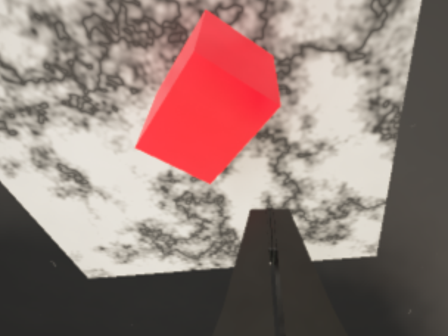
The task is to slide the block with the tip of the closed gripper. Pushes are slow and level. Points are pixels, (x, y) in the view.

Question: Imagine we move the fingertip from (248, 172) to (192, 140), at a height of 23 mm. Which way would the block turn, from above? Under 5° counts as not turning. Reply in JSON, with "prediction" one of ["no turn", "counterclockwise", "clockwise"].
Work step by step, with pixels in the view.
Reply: In the view, it goes mostly left.
The center of mass is at (208, 99).
The push's line passes below the center of mass.
Pushing left, below the center of mass, turns it clockwise.
Answer: {"prediction": "clockwise"}
